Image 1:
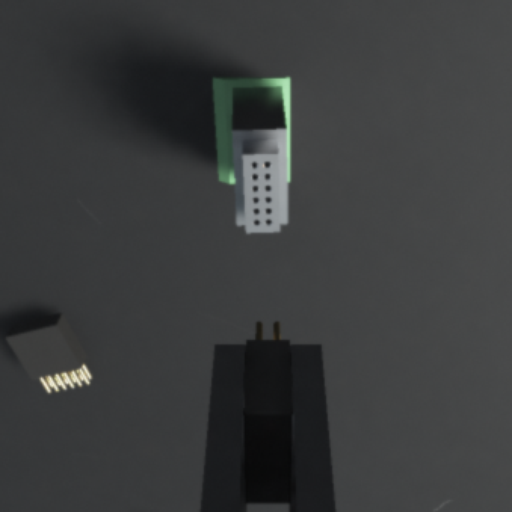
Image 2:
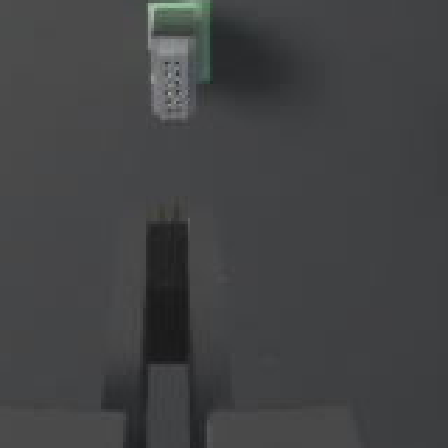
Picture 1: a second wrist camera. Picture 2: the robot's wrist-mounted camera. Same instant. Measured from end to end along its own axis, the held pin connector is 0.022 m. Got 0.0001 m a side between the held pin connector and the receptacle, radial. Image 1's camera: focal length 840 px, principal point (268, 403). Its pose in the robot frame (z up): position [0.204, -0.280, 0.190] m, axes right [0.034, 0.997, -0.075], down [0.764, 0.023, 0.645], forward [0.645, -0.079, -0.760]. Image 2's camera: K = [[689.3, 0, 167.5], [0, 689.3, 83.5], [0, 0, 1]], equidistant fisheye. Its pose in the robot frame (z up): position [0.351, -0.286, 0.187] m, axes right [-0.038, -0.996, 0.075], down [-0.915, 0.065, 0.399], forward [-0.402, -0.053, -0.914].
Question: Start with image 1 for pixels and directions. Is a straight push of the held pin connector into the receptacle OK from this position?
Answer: No. Shift the held pin connector 2.1 mm away from the viewer. Then push it straight in.
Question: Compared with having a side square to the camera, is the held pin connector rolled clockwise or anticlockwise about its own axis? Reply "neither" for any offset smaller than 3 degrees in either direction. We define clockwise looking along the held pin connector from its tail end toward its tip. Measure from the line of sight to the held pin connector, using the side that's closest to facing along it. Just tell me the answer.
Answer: neither
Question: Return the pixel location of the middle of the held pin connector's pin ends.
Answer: (268, 359)
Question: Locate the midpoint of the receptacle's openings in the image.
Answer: (261, 194)
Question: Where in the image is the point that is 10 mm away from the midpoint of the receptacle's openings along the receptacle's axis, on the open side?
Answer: (263, 217)
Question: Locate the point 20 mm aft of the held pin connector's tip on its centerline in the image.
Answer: (268, 449)
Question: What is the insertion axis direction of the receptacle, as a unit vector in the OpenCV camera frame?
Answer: [-0.03, -0.64, 0.76]
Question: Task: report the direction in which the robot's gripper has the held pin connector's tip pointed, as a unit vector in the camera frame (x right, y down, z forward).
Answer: [0.00, -0.63, 0.78]
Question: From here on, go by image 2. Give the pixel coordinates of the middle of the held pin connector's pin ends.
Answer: (168, 237)
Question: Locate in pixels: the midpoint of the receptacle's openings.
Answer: (173, 88)
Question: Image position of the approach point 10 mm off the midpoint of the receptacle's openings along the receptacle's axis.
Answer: (172, 105)
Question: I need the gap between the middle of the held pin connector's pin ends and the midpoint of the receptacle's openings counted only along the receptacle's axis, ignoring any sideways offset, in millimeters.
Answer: 58.5 mm
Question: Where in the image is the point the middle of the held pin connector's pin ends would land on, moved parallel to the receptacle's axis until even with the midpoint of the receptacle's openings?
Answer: (175, 95)
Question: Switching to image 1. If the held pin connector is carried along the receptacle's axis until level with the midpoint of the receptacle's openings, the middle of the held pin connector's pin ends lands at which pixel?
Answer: (259, 185)
